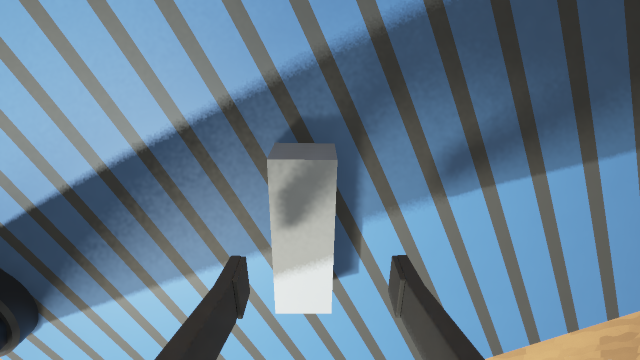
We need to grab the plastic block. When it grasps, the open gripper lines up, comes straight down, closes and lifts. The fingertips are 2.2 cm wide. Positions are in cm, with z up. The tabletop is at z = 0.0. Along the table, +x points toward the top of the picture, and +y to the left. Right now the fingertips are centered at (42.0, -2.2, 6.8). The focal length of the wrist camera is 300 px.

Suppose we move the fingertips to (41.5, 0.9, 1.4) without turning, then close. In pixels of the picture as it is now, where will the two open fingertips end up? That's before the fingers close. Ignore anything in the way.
(220, 224) and (325, 224)

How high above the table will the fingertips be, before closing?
1.4 cm

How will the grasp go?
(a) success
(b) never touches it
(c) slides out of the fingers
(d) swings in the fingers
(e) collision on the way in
e

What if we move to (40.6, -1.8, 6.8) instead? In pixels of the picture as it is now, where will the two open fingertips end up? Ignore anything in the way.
(242, 296) and (378, 295)

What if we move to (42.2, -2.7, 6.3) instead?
(260, 263) and (398, 263)

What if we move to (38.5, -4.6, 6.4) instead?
(298, 319) and (425, 318)

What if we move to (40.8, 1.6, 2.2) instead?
(207, 241) and (314, 241)

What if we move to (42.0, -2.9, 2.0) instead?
(275, 223) and (384, 223)

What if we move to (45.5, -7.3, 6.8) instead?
(354, 212) and (509, 212)

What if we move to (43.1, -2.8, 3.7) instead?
(268, 222) and (389, 222)

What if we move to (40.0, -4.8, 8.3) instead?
(299, 328) and (446, 328)
